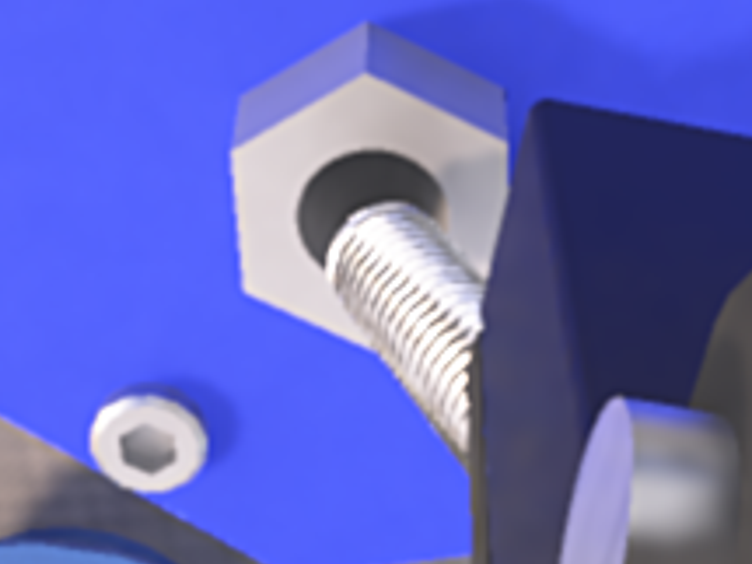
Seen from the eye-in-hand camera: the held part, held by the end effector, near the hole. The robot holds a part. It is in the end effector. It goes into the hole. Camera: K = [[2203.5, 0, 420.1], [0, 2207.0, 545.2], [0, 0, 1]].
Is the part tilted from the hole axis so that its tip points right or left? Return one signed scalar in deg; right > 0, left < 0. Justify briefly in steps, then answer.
Tip at x=384, y=259
10 mm back along its center line: x=452, y=341
If it were straight, that would be at x=381, y=368
The difference has a component of 69.4 px right
At about 22.55 px/mm, that's 69.4 / 22.55 = 3.1 mm
Its rear end leans asin(3.1 / 10) = 18° that way, so its tip points left
Answer: -18

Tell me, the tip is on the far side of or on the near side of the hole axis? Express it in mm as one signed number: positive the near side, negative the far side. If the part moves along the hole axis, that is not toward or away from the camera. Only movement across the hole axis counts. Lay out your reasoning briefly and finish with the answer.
Tip at x=384, y=259, hole at x=372, y=219
Gap along the axis ≈ 3.1 mm
Pushed straight in, it lands at x=385, y=228
Its miss has a component of 8.7 px to the far side
Scale that way ≈ 18.22 px/mm
Offset = 8.7 / 18.22 = 0.5 mm
Answer: -0.5

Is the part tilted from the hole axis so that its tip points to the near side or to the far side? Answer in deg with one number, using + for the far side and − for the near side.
+7

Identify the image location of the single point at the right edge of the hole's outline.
x=449, y=221

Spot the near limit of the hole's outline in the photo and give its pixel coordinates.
x=375, y=149

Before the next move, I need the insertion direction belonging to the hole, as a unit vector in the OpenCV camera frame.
[0.00, -0.59, 0.81]

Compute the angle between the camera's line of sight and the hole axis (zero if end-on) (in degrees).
28°

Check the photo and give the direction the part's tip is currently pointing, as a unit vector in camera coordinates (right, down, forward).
[-0.31, -0.47, 0.82]

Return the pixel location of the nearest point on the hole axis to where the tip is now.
x=371, y=249
